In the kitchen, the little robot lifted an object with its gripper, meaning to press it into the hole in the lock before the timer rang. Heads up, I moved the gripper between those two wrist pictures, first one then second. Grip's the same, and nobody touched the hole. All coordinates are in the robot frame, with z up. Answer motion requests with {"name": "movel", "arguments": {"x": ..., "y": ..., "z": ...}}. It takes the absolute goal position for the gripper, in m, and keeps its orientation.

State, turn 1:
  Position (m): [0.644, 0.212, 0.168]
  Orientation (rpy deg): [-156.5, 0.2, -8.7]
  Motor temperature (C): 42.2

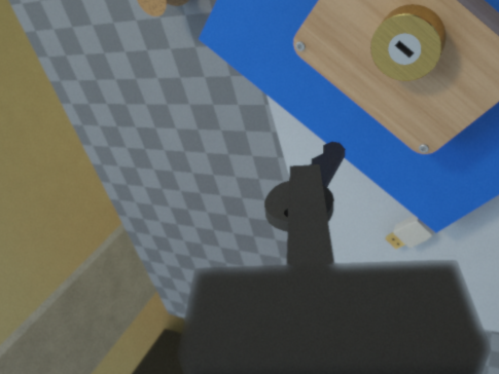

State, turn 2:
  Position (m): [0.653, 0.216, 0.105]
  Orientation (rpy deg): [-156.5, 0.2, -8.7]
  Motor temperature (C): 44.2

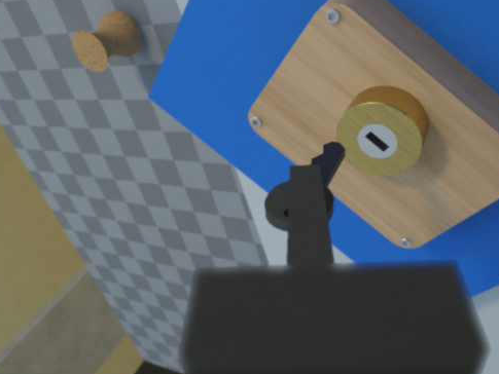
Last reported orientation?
[-156.5, 0.2, -8.7]

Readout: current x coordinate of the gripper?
0.653

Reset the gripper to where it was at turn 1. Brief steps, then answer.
Now at [0.653, 0.216, 0.105]
Move by [-0.009, -0.004, 0.063]
x: 0.653 - 0.009 = 0.644
y: 0.216 - 0.004 = 0.212
z: 0.105 + 0.063 = 0.168
Answer: {"name": "movel", "arguments": {"x": 0.644, "y": 0.212, "z": 0.168}}

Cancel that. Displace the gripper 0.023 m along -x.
{"name": "movel", "arguments": {"x": 0.630, "y": 0.216, "z": 0.105}}
